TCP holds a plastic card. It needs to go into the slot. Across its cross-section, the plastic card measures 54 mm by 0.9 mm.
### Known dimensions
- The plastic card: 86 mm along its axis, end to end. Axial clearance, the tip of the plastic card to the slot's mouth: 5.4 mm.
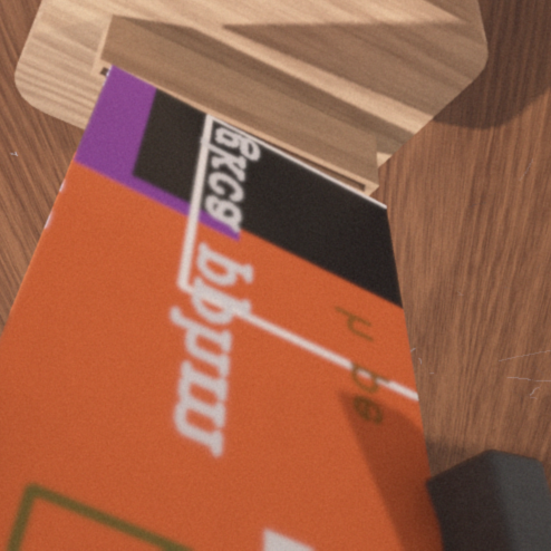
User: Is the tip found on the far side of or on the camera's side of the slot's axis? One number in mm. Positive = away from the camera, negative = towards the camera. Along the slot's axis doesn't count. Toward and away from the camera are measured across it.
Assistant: -4.4

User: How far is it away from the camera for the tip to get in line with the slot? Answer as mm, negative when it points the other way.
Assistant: 4.4

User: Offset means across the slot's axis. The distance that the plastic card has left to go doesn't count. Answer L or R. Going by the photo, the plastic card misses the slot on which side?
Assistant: R

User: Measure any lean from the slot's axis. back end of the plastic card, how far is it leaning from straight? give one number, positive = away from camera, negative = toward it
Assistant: -14°

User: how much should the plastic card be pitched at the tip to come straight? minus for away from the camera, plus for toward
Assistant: +14°

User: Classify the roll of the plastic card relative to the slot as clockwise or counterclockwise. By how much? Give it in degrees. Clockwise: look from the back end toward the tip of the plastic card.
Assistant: Counterclockwise, 1°
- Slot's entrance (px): [240, 132]
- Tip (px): [252, 138]
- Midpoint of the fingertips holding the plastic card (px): [212, 440]
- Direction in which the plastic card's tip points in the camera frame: [0.10, -0.51, 0.86]
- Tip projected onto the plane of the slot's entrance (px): [253, 116]
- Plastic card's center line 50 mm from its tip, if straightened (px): [230, 415]
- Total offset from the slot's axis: 4.9 mm
